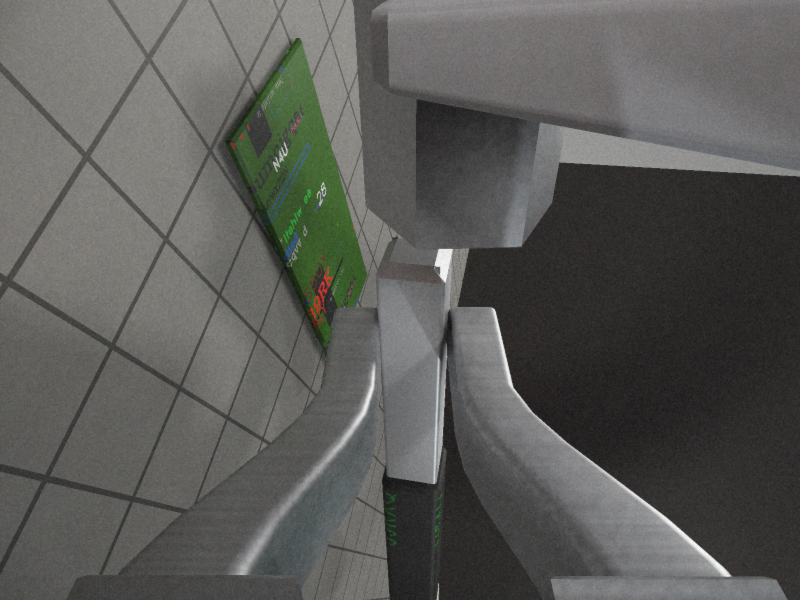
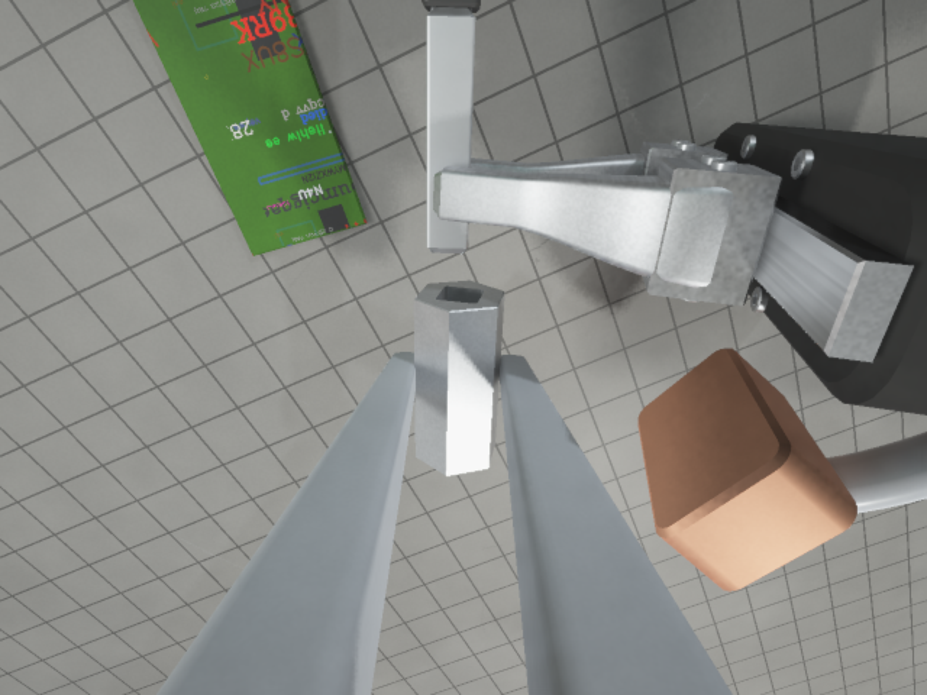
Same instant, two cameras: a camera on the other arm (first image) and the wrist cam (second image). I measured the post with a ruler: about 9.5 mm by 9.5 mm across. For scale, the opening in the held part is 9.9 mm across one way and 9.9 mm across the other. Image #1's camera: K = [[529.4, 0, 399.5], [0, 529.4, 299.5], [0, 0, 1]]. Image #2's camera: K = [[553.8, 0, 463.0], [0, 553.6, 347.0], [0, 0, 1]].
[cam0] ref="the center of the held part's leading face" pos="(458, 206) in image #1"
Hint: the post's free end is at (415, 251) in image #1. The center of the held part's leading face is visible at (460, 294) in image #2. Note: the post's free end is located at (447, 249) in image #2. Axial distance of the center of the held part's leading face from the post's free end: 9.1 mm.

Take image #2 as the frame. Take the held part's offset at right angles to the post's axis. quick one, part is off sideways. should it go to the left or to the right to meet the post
to the left
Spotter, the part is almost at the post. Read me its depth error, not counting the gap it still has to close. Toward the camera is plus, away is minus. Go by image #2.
+6 mm
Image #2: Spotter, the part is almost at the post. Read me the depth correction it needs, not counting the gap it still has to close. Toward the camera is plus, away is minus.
-6 mm
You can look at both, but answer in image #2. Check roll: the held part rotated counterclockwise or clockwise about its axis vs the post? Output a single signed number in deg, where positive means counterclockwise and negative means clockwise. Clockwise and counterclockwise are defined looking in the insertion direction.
12
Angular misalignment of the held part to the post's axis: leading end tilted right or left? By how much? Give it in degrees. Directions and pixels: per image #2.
0°
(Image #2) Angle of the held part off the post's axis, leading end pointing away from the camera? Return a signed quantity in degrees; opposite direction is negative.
0
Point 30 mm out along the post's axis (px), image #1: (415, 5)
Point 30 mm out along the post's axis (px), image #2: (446, 362)
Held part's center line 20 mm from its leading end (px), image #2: (458, 369)
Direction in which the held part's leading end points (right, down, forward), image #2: [0.03, -0.90, -0.43]
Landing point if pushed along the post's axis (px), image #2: (461, 256)
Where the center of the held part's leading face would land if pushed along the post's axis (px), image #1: (455, 268)
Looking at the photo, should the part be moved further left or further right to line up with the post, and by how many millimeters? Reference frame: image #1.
Further left, 5 mm
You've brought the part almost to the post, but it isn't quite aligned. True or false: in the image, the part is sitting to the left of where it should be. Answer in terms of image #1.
False
